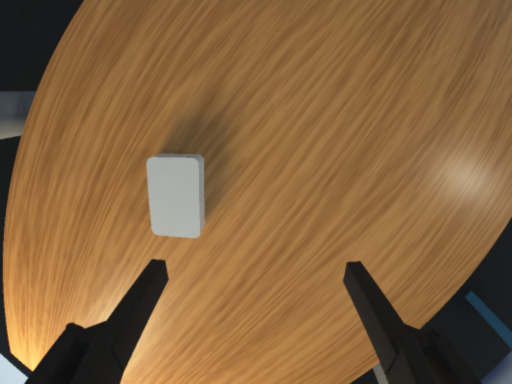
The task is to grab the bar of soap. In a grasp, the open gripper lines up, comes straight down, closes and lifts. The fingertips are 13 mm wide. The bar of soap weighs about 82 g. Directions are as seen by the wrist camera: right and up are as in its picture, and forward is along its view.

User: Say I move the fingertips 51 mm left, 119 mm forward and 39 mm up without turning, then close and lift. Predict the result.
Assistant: A finger hits the bar of soap on the way in.

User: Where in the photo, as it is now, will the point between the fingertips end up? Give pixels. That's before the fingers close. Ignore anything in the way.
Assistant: [204, 195]

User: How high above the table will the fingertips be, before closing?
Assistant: 16 mm
